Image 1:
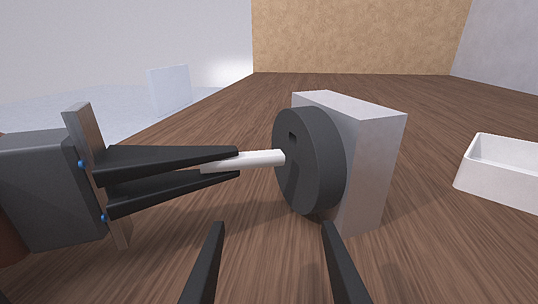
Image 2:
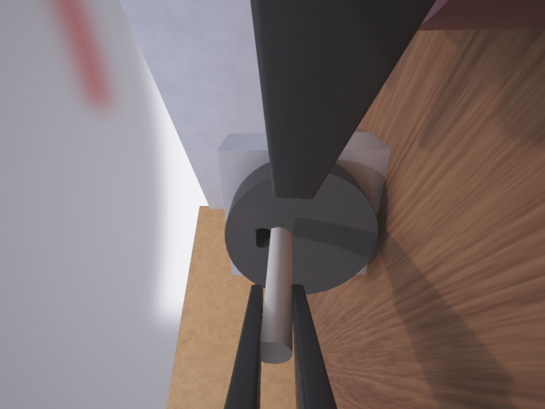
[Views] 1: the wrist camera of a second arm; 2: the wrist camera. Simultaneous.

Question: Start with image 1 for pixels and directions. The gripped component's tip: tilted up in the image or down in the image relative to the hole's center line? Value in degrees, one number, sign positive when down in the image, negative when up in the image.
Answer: 4

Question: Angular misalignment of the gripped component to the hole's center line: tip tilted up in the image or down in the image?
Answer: Down

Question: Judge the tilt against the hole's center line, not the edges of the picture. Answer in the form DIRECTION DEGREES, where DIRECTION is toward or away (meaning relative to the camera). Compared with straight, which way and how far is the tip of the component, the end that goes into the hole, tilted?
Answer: toward 3

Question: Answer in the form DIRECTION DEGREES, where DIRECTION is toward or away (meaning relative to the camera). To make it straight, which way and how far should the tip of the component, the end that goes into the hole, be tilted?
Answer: away 3

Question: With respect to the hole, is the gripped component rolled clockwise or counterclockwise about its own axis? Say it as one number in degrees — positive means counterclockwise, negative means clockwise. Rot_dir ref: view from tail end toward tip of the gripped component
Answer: -1

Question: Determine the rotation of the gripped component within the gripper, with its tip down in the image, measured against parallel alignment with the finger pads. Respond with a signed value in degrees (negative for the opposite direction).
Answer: 3

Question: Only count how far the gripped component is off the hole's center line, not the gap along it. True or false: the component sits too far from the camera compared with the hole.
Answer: False

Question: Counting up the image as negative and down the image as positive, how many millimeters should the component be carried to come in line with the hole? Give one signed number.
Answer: -11.4 mm

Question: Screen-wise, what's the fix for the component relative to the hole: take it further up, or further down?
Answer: Take it further up on the screen.
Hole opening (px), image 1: [292, 138]
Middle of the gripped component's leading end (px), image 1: [282, 156]
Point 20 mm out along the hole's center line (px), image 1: [266, 142]
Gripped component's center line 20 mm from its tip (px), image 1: [253, 159]
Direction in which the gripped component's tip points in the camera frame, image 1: [0.96, -0.08, 0.27]
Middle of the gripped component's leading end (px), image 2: [278, 237]
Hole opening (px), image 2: [262, 238]
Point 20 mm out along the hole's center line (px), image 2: [261, 263]
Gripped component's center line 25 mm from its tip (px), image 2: [276, 278]
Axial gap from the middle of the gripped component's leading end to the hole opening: 11.9 mm
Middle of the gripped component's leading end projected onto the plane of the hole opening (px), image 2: [278, 224]
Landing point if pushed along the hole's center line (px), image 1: [297, 153]
